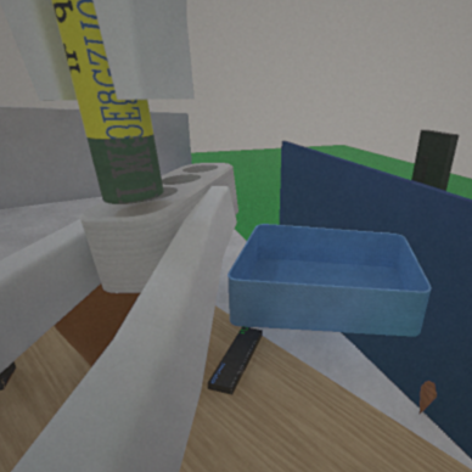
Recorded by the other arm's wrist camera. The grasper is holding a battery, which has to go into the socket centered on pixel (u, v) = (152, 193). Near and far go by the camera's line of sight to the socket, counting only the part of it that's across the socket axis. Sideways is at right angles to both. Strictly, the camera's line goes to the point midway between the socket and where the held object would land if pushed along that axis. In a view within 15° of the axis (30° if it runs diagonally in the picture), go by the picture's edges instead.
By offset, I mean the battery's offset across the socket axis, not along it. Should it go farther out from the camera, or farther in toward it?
Farther out from the camera, 12.8 mm.
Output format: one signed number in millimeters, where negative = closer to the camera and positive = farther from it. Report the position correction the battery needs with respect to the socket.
12.8
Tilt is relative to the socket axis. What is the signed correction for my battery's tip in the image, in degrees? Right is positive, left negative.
2°
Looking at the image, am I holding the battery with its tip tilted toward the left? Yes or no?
Yes
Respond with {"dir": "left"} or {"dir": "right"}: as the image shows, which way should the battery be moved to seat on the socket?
{"dir": "right"}
